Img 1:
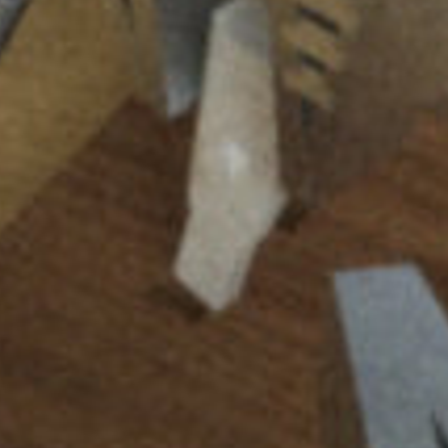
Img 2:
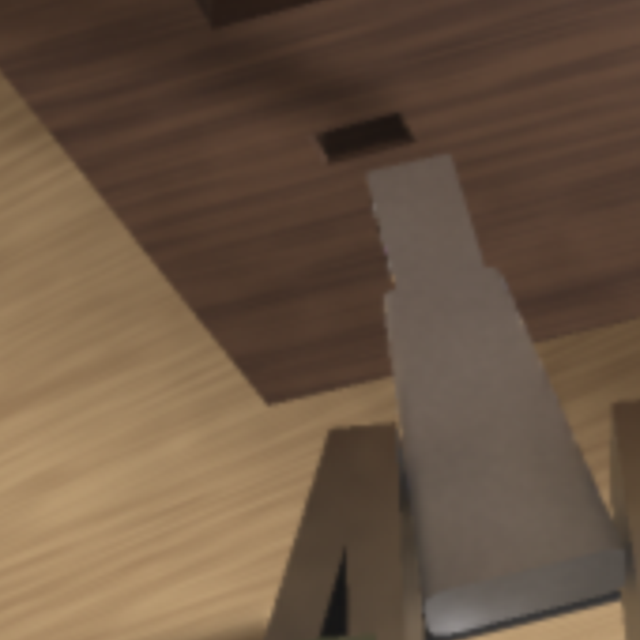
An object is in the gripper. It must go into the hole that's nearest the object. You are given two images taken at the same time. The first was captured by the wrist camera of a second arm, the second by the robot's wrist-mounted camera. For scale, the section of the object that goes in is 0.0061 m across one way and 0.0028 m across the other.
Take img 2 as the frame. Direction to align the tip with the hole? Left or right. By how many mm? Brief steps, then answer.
Tip at (409, 174), hole at (362, 139)
Gap along the axis ≈ 4.0 mm
Pushed straight in, it lands at (404, 131)
Its miss has a component of 43.1 px right
Scale that way ≈ 13.92 px/mm
Offset = 43.1 / 13.92 = 3.1 mm
Final answer: Left, 3.1 mm
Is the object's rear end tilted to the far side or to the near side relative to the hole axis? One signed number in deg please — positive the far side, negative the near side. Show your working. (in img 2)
If it were straight, the object would be seen about 52° from end-on
It's seen about 51° from end-on
Its rear end leans 52 - 51 = 1° to the near side, so its tip points to the far side
Final answer: -1
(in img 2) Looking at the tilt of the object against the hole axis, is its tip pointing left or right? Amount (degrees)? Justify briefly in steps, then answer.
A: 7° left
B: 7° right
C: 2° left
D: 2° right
Tip at (409, 174)
30 mm back along its center line: (512, 541)
If it were straight, that would be at (451, 559)
The difference has a component of 62.7 px right
At about 16.24 px/mm, that's 62.7 / 16.24 = 3.9 mm
Its rear end leans asin(3.9 / 30) = 7° that way, so its tip points left
Final answer: A
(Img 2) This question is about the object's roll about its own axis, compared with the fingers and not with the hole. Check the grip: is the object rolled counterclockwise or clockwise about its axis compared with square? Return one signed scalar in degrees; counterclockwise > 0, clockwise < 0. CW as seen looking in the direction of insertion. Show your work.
Across its tip, its midline runs from (367, 184) to (451, 165)
Square in the fingers, that would run from (367, 184) to (451, 165)
So it's rolled about 0°
Final answer: 0
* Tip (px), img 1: (205, 287)
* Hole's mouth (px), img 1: (176, 299)
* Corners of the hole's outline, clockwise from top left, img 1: (156, 277), (211, 303), (196, 322), (141, 295)
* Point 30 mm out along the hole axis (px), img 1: (199, 73)
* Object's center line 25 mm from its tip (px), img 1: (259, 112)
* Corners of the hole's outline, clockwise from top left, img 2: (313, 138), (398, 116), (410, 140), (327, 162)
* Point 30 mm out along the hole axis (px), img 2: (396, 511)
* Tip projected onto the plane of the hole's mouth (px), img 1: (202, 314)
